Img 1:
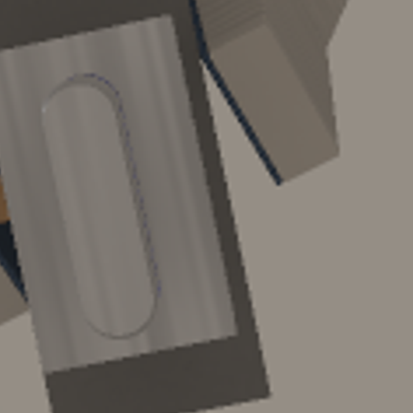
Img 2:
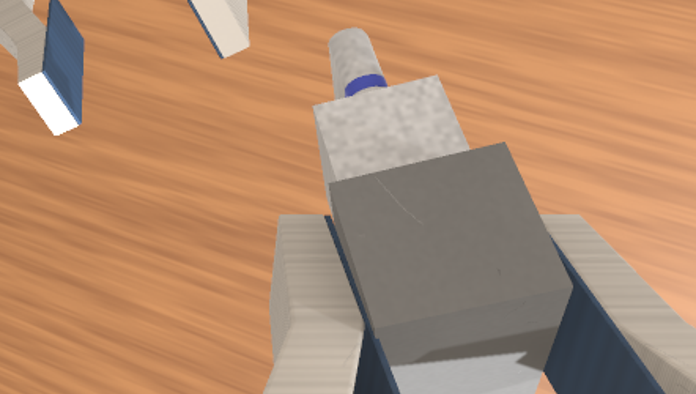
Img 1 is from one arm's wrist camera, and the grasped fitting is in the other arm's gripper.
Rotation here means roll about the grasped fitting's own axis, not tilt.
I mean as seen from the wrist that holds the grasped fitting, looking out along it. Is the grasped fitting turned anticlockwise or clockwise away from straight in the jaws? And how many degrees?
16 deg anticlockwise
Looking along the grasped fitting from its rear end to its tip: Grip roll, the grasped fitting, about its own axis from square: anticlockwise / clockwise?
anticlockwise
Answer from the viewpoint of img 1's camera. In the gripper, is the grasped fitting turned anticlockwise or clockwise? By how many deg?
16 deg clockwise
